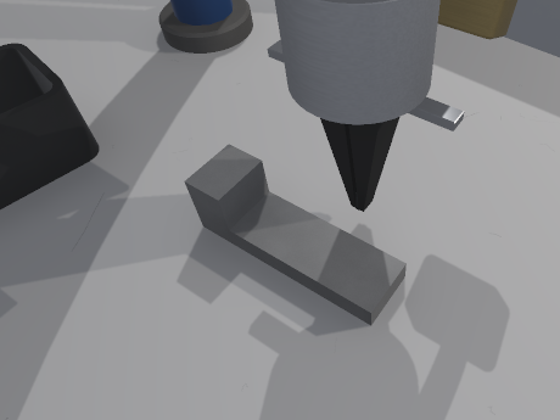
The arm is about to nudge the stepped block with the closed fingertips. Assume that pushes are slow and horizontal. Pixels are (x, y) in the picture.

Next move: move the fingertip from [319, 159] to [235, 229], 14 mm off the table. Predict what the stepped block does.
It slides, and turns counterclockwise by about 35° (seen from above).
